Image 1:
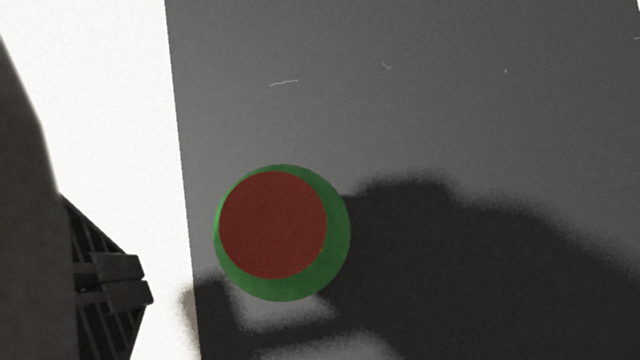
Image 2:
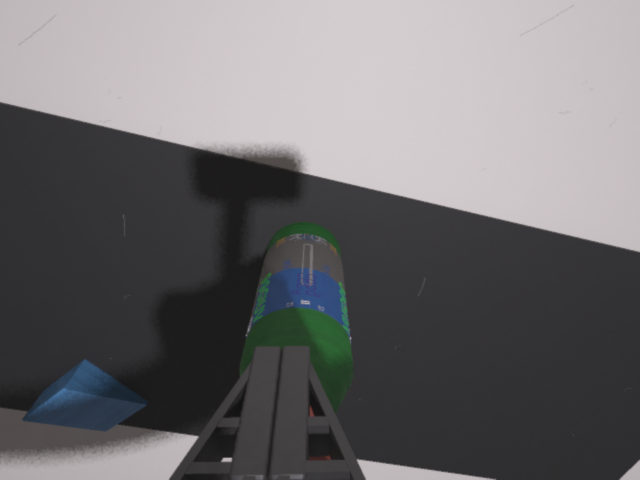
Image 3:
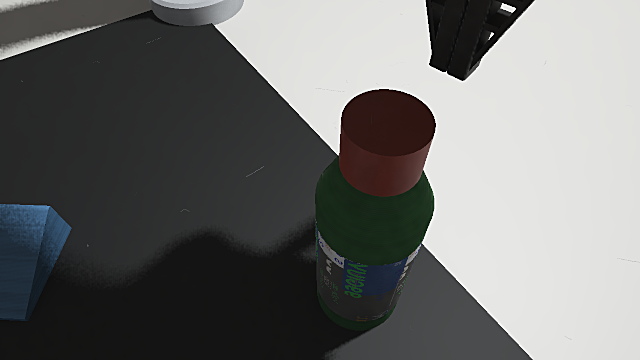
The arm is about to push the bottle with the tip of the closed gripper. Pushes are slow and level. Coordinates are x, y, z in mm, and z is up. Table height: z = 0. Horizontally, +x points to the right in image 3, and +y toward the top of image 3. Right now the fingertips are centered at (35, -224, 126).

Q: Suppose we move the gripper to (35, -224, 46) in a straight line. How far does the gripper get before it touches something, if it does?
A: All the way
